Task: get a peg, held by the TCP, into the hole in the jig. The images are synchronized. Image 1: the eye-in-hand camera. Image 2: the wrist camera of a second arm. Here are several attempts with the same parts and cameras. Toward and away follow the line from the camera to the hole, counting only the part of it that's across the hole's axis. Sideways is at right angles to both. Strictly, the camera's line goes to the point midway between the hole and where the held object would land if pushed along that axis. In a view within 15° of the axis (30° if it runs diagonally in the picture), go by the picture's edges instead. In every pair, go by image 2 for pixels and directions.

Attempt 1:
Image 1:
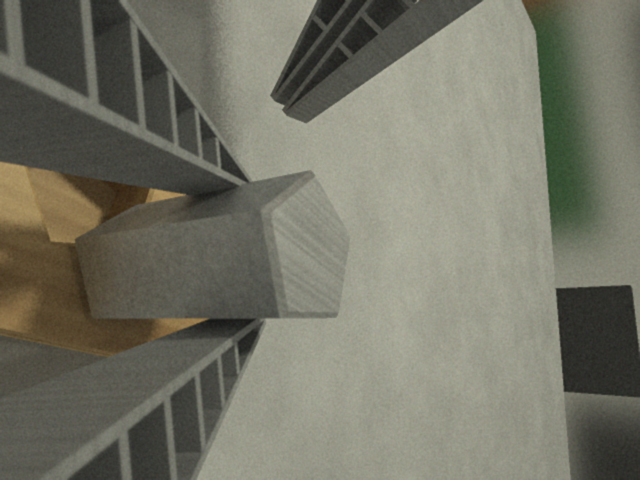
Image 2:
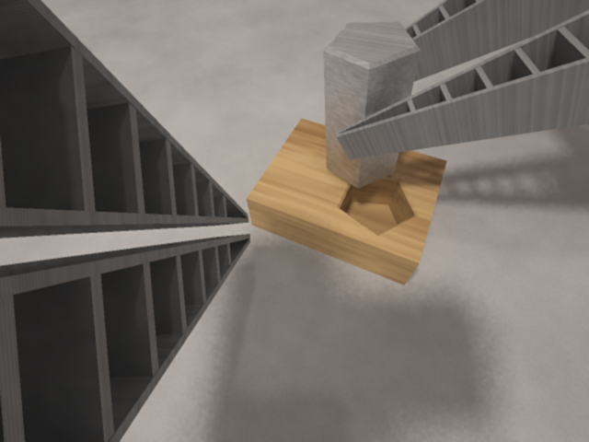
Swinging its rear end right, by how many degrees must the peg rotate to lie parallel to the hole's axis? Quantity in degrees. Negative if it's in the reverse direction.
5

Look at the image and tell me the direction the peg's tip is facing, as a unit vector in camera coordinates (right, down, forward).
[0.10, 0.58, 0.81]

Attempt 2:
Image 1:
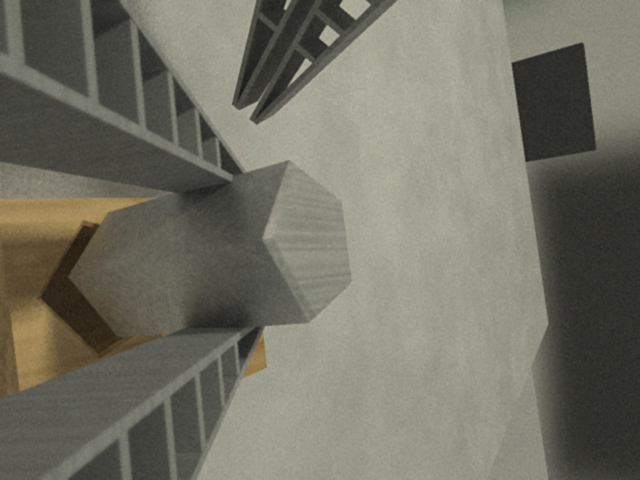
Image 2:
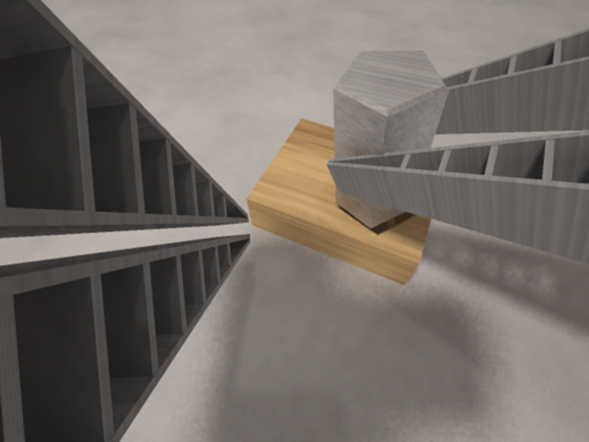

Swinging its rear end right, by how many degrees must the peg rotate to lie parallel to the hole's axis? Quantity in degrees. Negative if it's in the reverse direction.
5

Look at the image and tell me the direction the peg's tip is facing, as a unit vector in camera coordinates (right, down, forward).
[0.12, 0.55, 0.83]
